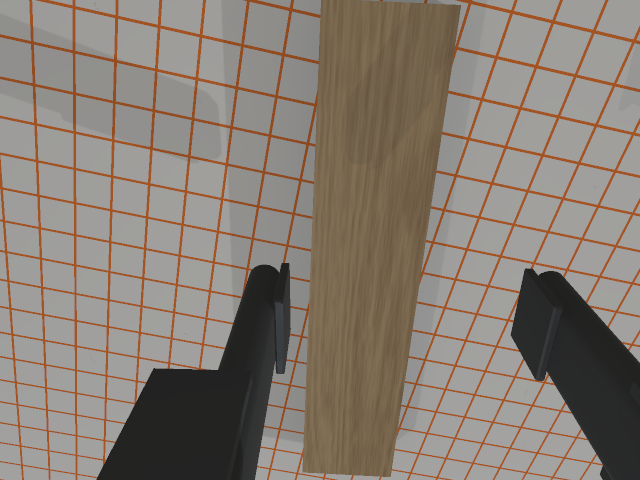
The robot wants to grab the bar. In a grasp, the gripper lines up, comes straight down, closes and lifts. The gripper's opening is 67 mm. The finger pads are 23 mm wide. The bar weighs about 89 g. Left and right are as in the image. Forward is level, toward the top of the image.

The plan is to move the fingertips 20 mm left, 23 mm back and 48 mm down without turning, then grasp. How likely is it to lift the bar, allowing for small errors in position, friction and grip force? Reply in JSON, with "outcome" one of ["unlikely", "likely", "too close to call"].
{"outcome": "too close to call"}
